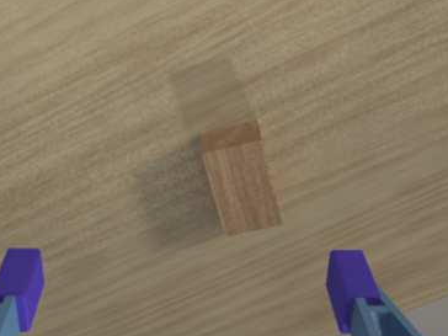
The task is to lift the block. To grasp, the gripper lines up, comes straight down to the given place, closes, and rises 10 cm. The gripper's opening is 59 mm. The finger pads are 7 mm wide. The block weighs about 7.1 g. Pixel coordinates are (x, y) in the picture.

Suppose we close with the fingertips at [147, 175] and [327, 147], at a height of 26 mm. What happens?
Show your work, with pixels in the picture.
Way in: clear.
Between the pads: nothing. They close 11 mm short of it.
Answer: The fingers miss it, and close on air.
